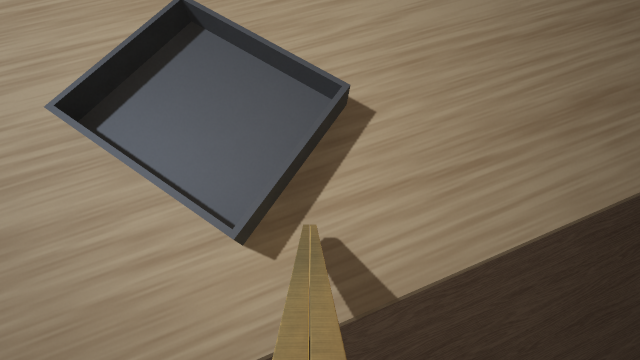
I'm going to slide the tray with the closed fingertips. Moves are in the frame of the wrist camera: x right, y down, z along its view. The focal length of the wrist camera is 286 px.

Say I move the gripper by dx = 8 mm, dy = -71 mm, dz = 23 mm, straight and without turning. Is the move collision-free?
No

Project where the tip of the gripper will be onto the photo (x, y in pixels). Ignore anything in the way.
(322, 117)

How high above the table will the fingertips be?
14 mm

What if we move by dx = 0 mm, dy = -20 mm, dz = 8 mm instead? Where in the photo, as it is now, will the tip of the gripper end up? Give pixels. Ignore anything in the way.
(310, 196)

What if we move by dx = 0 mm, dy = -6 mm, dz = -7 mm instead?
(309, 224)

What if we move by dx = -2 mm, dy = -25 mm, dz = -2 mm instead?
(305, 189)

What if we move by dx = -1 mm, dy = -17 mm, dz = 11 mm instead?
(308, 201)

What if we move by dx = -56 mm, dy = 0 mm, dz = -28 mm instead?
(190, 244)
